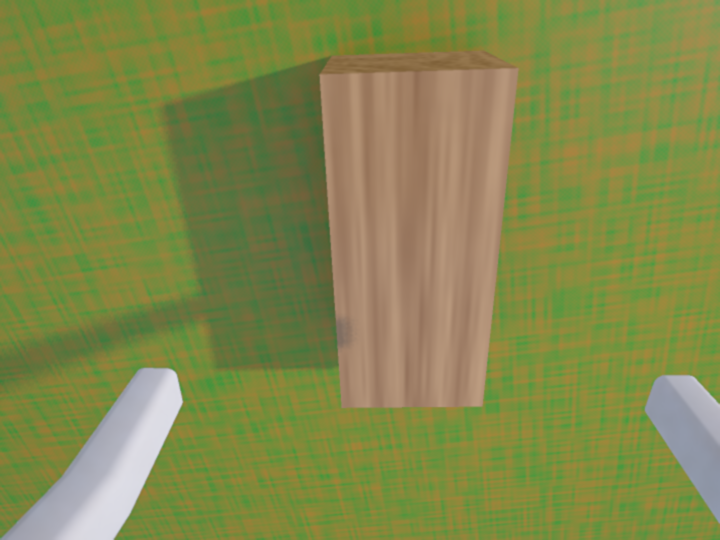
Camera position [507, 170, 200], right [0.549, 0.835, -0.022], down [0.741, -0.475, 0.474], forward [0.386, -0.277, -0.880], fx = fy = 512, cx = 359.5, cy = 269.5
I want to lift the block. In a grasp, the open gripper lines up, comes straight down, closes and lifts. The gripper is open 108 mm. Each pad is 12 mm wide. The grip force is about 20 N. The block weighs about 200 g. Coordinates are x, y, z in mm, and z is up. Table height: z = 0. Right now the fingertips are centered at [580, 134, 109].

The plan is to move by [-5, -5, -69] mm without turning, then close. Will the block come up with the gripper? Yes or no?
Yes

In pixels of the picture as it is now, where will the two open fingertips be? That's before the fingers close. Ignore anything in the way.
[225, 252] and [535, 255]
